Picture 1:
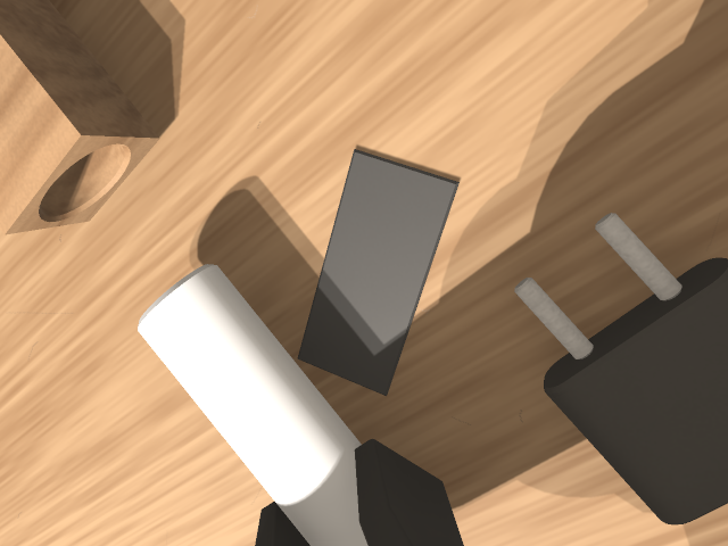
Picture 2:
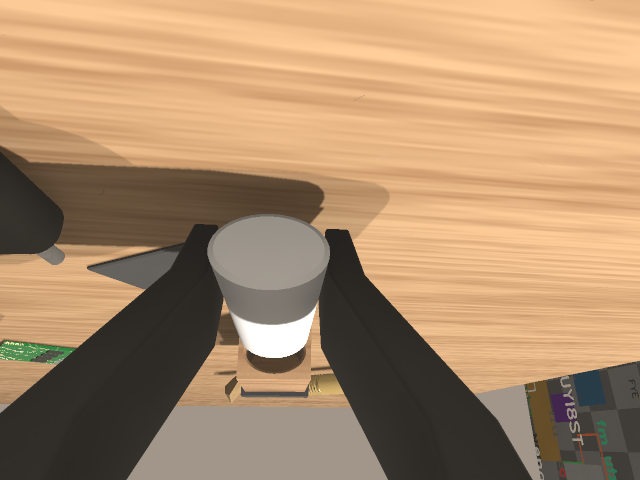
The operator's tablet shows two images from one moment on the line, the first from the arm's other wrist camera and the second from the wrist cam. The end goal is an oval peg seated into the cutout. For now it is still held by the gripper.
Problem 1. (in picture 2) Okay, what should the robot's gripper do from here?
It's lined up and straight, so guide it straight in.
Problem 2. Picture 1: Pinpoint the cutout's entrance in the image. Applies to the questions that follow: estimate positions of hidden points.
(85, 184)
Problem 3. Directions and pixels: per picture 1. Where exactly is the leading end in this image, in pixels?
(174, 294)
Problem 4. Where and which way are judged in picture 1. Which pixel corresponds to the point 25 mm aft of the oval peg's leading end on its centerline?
(245, 382)
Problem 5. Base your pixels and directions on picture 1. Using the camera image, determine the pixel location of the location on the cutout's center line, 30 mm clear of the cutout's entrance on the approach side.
(170, 289)
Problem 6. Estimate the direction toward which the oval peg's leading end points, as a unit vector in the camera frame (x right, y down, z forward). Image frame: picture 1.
[-0.63, -0.78, 0.01]
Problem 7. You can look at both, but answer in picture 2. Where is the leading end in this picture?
(274, 335)
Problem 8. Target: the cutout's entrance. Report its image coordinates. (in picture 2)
(274, 351)
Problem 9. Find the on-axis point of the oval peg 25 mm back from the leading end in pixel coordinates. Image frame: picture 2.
(273, 318)
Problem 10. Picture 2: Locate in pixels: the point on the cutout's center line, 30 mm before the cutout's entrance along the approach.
(274, 336)
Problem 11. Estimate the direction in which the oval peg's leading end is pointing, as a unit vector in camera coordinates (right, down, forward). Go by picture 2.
[-0.08, 0.40, 0.91]
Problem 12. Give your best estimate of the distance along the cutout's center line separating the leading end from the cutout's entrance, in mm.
31.3
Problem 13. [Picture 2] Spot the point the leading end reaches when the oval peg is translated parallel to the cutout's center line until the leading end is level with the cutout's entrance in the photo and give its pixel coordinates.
(274, 350)
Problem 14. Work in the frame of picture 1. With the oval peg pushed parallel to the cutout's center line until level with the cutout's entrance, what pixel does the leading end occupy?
(86, 184)
